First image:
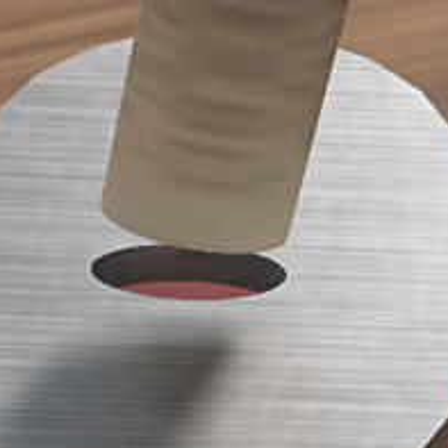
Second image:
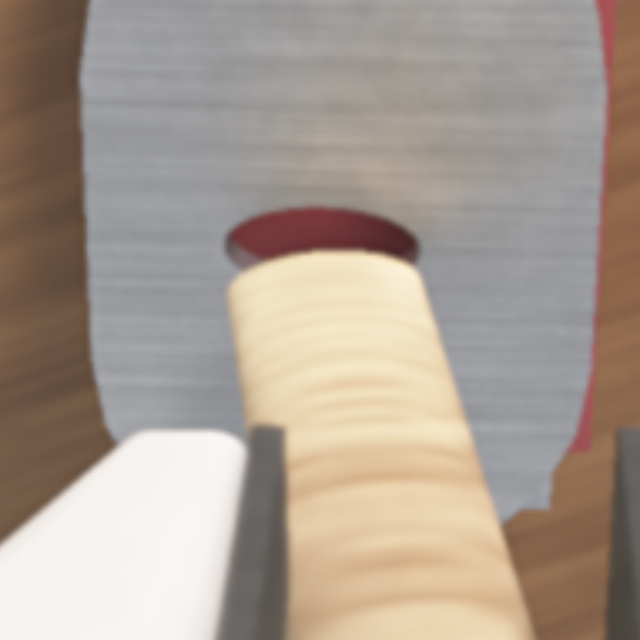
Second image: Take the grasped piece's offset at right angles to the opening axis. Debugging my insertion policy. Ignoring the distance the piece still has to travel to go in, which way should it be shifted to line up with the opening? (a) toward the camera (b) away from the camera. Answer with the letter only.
a

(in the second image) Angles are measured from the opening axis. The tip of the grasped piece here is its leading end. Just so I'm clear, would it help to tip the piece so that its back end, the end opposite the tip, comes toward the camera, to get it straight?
Yes

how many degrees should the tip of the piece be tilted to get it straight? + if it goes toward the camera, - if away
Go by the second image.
-4°

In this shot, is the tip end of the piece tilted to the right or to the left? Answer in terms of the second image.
It's tilted to the left.

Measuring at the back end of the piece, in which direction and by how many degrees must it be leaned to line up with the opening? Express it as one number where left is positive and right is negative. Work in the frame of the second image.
+11°

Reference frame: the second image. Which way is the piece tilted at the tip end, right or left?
Left
